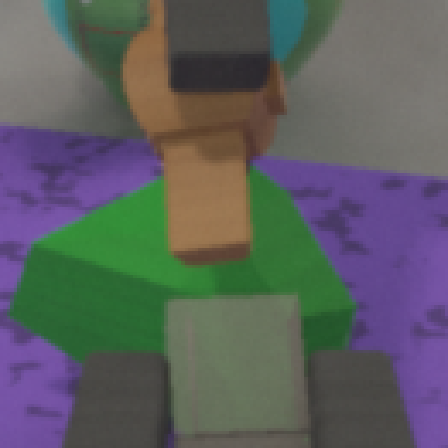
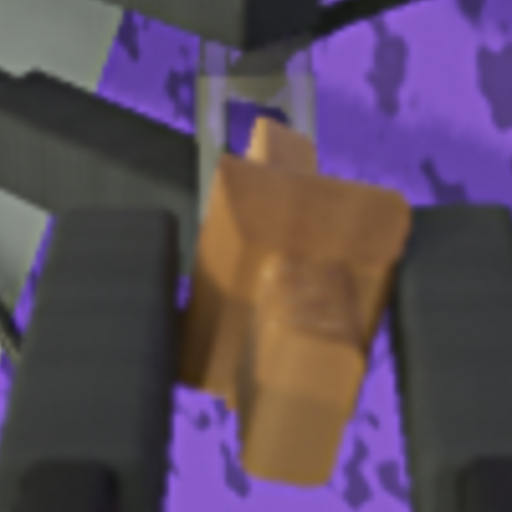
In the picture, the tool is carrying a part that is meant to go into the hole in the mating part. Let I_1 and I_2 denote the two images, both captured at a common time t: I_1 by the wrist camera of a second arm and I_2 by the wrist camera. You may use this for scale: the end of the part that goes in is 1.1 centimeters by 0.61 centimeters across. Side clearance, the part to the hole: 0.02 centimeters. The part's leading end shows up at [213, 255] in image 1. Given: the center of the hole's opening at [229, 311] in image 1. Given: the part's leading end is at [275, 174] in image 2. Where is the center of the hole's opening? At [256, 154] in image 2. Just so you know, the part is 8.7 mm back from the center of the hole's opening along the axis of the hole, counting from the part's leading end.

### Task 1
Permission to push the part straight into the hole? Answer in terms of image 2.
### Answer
No. Tilt the part's tail end 2° left, pivoting on its tip. Twist it 14° counterclockwise, as seen from its tail end. Shift the part 1.8 mm left and 1.4 mm away from the camera. Then push it straight in.
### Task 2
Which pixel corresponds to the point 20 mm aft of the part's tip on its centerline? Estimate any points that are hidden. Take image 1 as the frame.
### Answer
[204, 124]
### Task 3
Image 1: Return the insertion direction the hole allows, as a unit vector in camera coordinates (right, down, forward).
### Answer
[0.06, 0.94, -0.34]
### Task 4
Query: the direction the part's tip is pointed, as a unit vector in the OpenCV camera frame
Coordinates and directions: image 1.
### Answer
[0.06, 0.92, -0.38]
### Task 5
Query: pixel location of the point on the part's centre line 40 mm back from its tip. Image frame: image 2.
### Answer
[297, 372]
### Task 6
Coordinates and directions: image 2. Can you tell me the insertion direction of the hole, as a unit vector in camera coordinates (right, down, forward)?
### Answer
[0.03, -0.34, 0.94]
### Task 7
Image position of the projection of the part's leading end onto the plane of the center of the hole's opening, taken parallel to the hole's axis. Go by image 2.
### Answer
[275, 141]
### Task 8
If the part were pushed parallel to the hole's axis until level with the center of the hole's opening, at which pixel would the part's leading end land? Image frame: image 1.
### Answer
[218, 316]
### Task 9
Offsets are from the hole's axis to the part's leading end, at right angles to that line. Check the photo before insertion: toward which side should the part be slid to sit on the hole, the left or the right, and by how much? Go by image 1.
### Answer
The right, 1.5 mm
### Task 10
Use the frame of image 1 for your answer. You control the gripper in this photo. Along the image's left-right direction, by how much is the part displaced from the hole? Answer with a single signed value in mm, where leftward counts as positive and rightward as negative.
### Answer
+1.5 mm
